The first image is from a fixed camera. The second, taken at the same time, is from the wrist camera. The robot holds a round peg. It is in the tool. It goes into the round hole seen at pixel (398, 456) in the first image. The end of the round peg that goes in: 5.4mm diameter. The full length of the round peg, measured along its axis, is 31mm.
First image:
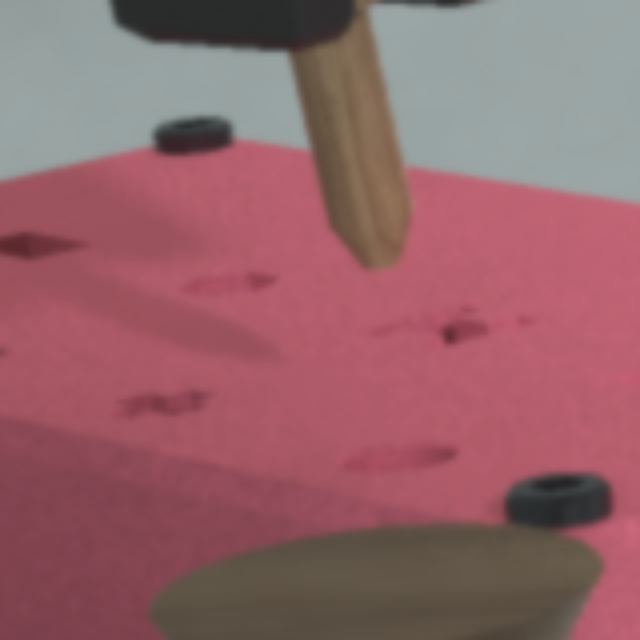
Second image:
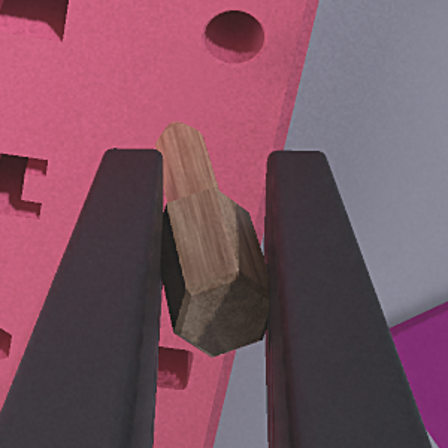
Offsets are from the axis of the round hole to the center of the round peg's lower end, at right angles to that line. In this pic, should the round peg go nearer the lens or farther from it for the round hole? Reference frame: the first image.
Nearer

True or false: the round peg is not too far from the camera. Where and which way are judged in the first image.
False

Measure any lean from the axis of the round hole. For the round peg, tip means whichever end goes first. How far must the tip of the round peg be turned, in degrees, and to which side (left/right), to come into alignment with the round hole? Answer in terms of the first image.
7 degrees, left

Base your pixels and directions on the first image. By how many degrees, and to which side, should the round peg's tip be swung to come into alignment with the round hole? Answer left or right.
7 degrees, left

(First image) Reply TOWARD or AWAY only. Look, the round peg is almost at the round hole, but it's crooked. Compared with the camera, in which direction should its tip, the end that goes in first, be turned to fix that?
TOWARD

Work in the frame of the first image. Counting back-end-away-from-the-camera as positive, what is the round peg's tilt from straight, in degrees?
-8 degrees

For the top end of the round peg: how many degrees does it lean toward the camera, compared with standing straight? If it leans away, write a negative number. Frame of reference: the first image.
+8°
